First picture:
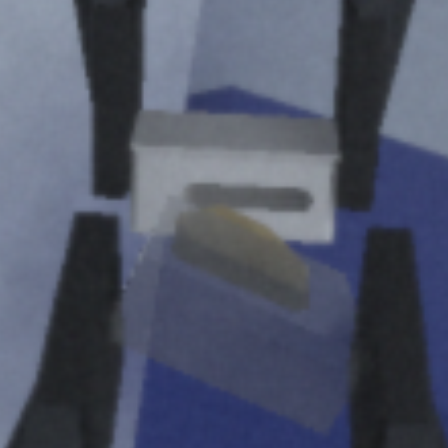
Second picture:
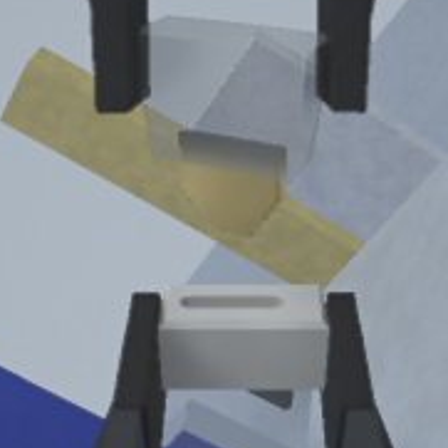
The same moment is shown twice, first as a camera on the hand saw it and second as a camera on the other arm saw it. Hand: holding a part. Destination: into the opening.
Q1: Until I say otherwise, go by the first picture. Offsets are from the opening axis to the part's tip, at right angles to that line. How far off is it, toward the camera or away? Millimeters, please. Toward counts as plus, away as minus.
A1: +5 mm

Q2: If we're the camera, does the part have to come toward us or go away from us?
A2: away from us

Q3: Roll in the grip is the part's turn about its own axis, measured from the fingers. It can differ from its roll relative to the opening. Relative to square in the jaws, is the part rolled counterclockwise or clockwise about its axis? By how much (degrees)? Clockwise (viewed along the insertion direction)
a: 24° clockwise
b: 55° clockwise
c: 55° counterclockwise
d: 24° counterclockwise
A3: a

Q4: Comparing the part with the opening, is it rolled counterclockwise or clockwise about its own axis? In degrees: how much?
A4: clockwise, 24°

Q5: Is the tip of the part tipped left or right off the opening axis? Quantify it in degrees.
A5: 0°

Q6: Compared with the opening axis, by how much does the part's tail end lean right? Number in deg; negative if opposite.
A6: 0

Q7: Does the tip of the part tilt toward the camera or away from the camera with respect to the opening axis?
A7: away

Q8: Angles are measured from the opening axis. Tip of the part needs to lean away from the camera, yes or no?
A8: No

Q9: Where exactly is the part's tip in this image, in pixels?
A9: [244, 220]

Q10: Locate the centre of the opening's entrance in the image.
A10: [247, 197]

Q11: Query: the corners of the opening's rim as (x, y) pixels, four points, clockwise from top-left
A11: [183, 182], [312, 189], [311, 212], [182, 206]

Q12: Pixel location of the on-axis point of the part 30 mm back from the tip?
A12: [239, 321]

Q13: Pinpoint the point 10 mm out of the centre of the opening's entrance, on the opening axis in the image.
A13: [246, 226]

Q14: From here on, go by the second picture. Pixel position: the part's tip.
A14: [232, 231]

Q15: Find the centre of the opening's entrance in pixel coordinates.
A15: [231, 301]

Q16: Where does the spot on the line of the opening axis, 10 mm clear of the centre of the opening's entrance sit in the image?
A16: [231, 257]

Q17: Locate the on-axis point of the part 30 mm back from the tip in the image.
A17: [231, 70]

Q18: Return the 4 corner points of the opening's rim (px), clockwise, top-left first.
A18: [180, 296], [282, 296], [283, 307], [179, 307]

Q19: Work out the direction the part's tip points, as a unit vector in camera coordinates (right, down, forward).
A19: [0.00, 0.79, 0.61]

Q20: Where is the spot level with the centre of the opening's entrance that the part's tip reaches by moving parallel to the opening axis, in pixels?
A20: [232, 316]

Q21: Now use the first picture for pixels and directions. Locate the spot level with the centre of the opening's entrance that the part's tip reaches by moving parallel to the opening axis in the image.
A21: [246, 167]
